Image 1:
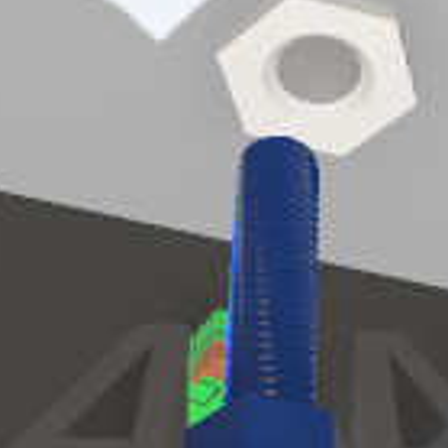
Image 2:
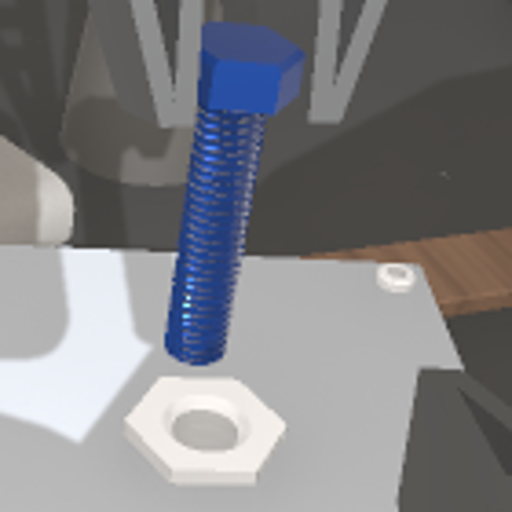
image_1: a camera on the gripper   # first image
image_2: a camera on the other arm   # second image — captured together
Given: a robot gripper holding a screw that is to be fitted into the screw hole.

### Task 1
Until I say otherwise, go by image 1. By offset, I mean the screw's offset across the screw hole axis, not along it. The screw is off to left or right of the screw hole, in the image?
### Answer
Left
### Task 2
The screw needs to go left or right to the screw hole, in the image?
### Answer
Right
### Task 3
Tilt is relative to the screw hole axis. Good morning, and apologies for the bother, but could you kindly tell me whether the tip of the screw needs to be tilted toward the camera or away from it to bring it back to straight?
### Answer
Toward
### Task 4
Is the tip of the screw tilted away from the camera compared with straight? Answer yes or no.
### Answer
yes
